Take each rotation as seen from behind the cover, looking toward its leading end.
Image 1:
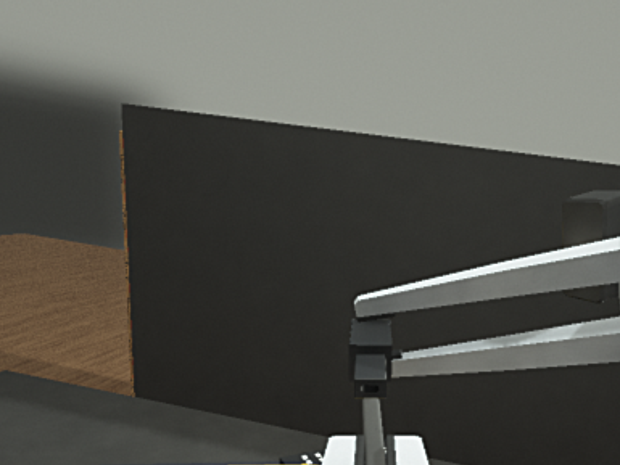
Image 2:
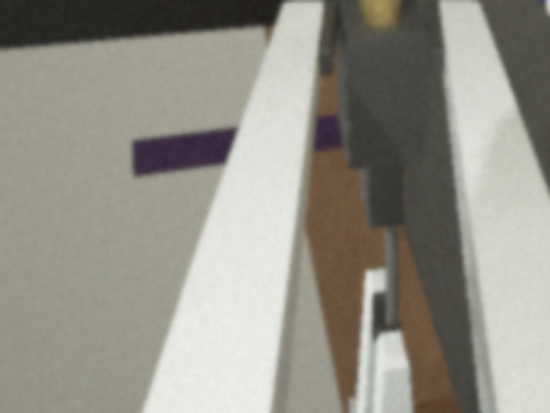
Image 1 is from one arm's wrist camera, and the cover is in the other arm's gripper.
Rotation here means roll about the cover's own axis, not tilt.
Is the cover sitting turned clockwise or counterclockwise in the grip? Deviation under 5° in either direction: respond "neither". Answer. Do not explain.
counterclockwise
